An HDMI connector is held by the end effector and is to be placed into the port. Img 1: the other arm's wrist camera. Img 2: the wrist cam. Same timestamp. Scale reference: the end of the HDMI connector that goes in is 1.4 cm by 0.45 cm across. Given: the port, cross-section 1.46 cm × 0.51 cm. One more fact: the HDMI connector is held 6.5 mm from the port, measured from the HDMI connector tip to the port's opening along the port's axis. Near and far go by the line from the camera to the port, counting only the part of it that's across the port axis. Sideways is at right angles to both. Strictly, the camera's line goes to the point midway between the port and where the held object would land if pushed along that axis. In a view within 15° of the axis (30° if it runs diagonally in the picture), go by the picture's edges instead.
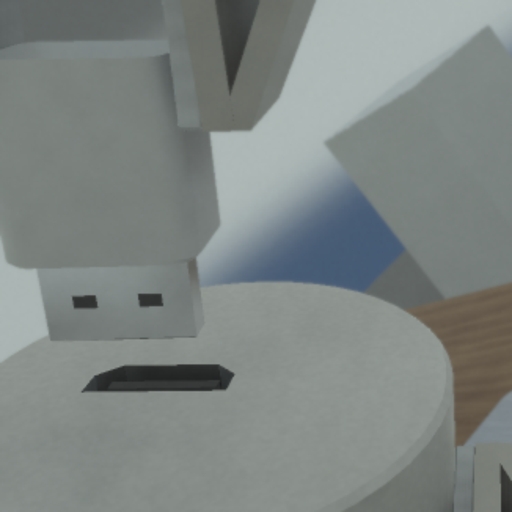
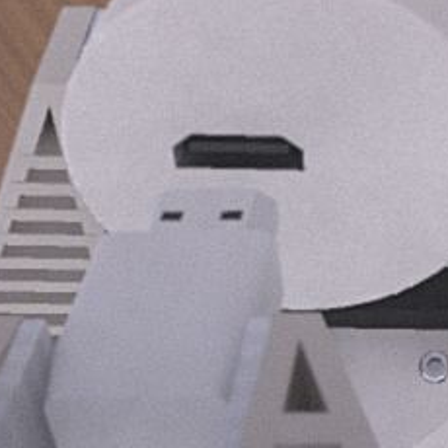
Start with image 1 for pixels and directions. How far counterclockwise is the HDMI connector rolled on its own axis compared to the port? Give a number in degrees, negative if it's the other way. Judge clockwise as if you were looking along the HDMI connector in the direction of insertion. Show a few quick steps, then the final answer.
Across its tip, its midline runs from (60, 331) to (203, 327)
Matched to the port, that would run from (62, 330) to (202, 328)
So it's rolled about 2° counterclockwise
Final answer: 2
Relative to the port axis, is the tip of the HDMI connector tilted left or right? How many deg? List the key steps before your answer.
Tip at (132, 329)
20 mm back along its center line: (101, 136)
If it were straight, that would be at (101, 136)
The difference has a component of 0.0 px right
At about 11.88 px/mm, that's 0.0 / 11.88 = 0.0 mm
Its tail end leans asin(0.0 / 20) = 0° that way
Final answer: 0°
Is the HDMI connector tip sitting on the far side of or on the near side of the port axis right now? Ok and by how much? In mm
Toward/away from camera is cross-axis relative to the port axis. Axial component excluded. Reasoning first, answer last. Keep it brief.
Image 1: tip at (132, 329), port at (162, 377)
Image 2: tip at (213, 203), port at (238, 152)
Let g be the gap along the axis, d the offset away from image 1's camera, and s the offset to the right in image 1
s ≈ -2.1 mm
In image 1 it looks 5.3 mm out along the axis: 0.87 g + 0.48 d + 0.01 s = 5.3
In image 2 it looks 5.9 mm out along the axis: 0.67 g - 0.55 d - 0.49 s = 5.9
Solving: g = 6.6 mm, d = -0.8 mm
Final answer: Near side, 0.8 mm
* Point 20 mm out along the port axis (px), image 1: (135, 196)
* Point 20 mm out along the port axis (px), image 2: (198, 288)
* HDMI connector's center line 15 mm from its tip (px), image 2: (180, 311)
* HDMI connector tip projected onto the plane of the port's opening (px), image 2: (225, 163)
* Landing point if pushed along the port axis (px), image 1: (141, 386)
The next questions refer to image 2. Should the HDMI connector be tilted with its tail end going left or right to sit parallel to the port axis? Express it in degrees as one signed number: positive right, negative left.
0
